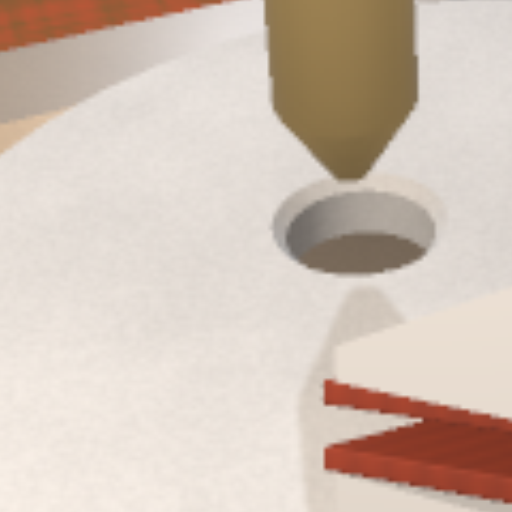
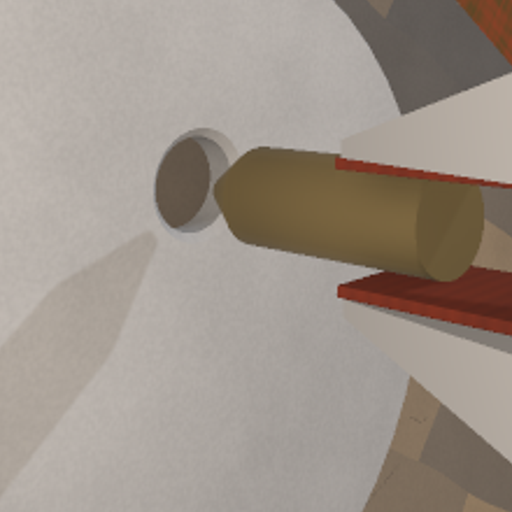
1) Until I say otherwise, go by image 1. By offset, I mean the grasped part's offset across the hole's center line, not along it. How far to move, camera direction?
1.0 mm away from the camera.
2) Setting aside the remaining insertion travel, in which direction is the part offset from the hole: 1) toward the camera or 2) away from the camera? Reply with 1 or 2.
1
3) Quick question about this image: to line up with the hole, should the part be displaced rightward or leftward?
It should be displaced rightward.
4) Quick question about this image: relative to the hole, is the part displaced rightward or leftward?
It's displaced leftward.
